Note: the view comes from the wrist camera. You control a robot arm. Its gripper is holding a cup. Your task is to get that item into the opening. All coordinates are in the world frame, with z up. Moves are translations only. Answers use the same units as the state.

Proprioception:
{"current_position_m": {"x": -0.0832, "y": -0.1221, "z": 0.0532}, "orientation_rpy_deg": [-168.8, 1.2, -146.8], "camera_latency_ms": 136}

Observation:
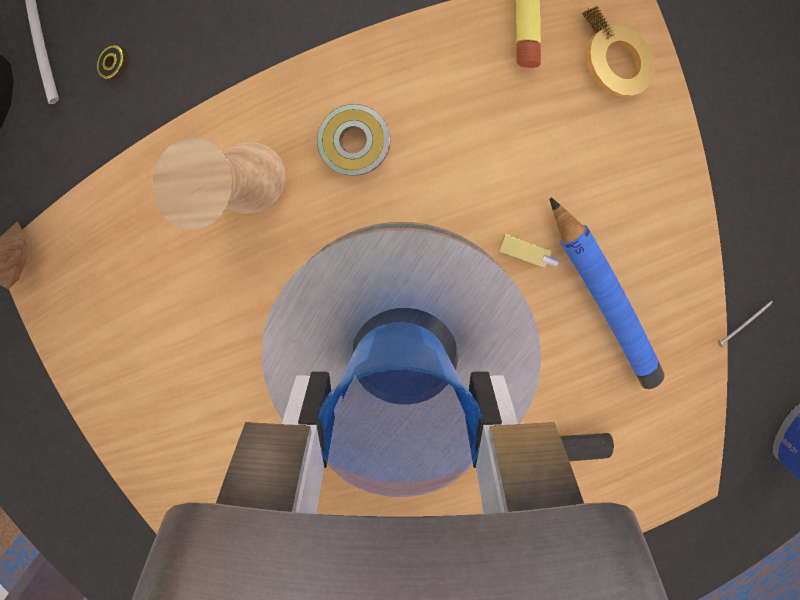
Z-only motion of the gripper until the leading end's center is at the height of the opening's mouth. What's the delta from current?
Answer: {"x": 0.0000, "y": 0.0000, "z": -0.0012}
